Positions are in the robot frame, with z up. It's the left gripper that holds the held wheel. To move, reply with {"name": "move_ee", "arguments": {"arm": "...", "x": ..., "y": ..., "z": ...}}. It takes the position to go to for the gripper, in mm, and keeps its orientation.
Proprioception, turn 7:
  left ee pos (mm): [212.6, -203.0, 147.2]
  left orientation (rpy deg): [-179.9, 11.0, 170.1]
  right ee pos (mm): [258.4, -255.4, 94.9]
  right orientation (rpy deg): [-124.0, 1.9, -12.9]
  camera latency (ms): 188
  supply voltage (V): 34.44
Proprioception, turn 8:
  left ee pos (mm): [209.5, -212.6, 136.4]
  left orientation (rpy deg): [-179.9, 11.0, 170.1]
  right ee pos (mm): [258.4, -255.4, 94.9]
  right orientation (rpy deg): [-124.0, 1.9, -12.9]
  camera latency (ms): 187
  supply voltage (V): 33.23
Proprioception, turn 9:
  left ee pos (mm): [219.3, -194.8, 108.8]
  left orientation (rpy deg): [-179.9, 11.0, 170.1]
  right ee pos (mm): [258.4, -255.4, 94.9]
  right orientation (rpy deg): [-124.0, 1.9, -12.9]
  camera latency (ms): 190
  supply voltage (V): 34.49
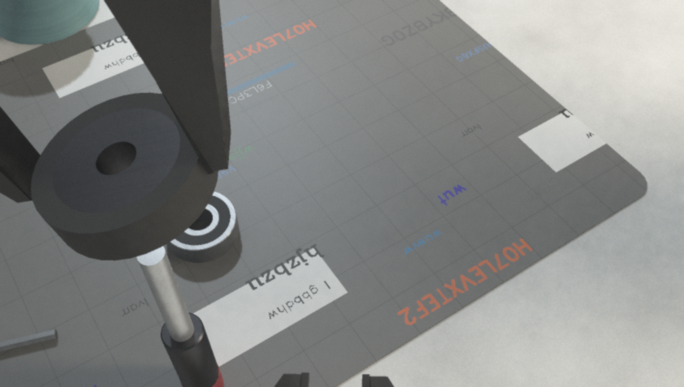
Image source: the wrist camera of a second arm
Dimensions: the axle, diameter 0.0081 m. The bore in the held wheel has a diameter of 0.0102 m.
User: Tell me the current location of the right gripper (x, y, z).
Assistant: [258.4, -255.4, 94.9]

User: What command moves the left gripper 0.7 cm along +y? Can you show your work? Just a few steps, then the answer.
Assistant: Now at [219.3, -194.8, 108.8]
Move by [0.0, 7.0, 0.0]
x: 219.3 + 0.0 = 219.3
y: -194.8 + 7.0 = -187.8
z: 108.8 + 0.0 = 108.8
Answer: {"name": "move_ee", "arguments": {"arm": "left", "x": 219.3, "y": -187.8, "z": 108.8}}
